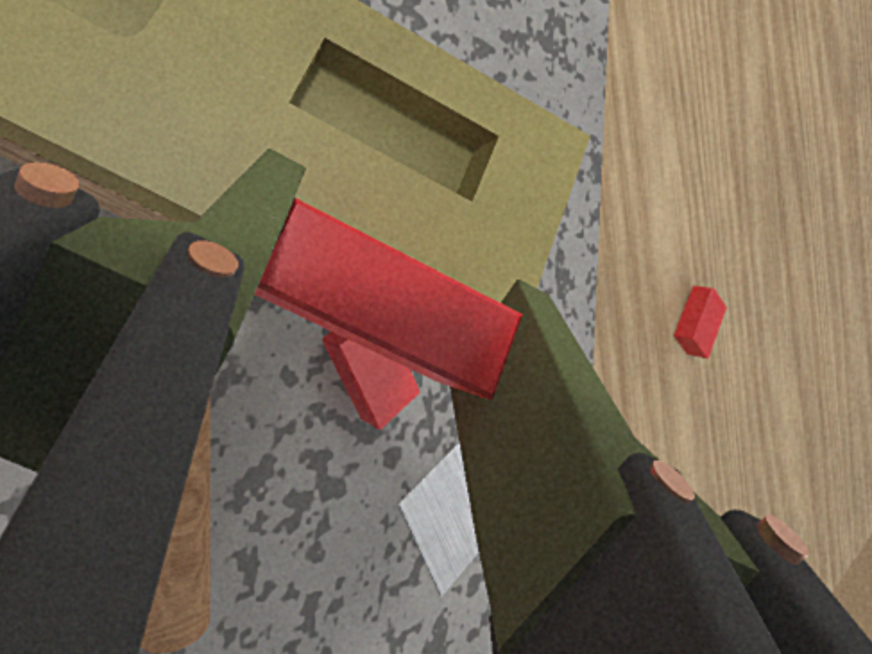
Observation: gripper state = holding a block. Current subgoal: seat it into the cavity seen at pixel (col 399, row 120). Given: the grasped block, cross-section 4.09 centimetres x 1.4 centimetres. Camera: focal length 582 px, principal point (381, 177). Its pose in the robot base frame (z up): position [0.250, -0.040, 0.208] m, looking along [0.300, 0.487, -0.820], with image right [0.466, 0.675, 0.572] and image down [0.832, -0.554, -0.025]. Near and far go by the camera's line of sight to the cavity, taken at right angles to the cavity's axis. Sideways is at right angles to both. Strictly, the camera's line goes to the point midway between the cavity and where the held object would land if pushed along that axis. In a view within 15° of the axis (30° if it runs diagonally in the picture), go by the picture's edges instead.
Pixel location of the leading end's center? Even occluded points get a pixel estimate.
(356, 301)

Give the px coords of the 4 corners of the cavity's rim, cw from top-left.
(324, 37), (499, 136), (472, 202), (288, 102)

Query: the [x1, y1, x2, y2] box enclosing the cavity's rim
[288, 37, 499, 202]

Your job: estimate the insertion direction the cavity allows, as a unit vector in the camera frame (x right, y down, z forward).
[-0.28, 0.21, 0.94]

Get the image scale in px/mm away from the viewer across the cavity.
4.3

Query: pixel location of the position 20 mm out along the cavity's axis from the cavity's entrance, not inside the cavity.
(433, 86)

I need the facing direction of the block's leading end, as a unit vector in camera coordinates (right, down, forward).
[-0.28, 0.21, 0.94]

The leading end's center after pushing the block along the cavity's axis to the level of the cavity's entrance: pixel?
(353, 301)

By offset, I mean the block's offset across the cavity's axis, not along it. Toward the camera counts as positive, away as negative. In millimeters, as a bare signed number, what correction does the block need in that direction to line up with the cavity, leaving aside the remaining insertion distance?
-27.7

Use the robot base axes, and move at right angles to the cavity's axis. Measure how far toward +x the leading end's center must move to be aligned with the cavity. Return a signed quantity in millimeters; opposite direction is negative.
-22.5

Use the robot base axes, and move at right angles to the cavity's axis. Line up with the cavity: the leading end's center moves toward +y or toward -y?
+y

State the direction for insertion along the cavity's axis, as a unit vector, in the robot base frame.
[0.32, 0.16, -0.93]

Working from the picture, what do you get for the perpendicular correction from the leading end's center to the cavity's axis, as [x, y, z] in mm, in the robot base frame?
[-22.5, 31.1, -2.6]

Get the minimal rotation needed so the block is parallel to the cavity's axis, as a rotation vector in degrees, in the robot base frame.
[0, 0, 0]
